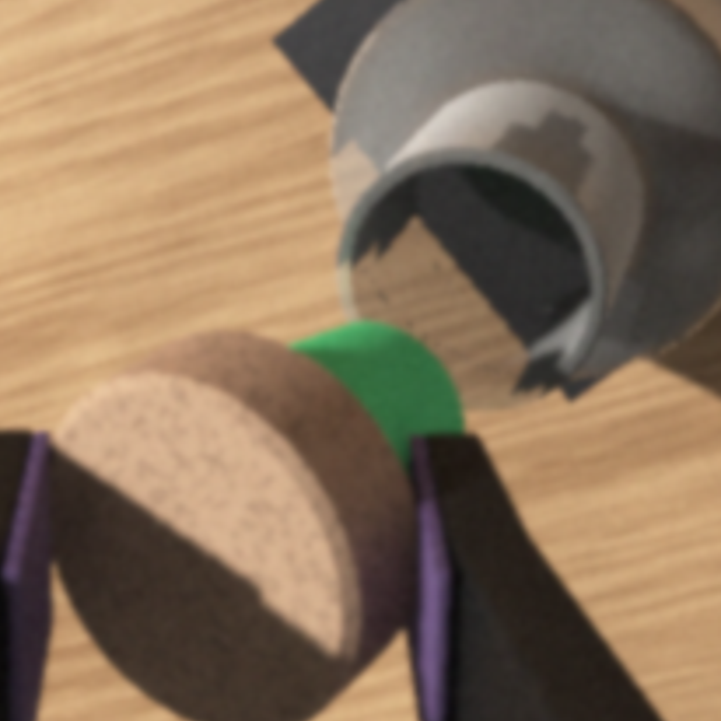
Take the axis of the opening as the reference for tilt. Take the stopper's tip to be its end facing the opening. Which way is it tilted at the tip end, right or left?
right
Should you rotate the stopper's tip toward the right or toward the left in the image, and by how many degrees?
Toward the left, 16°
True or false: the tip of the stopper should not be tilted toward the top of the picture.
True
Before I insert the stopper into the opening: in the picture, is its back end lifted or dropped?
Dropped
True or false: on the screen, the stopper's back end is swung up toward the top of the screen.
False
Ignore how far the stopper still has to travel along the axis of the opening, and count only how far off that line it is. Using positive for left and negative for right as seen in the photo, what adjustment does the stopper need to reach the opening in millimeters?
-6.2 mm
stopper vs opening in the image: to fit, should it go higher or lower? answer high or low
high
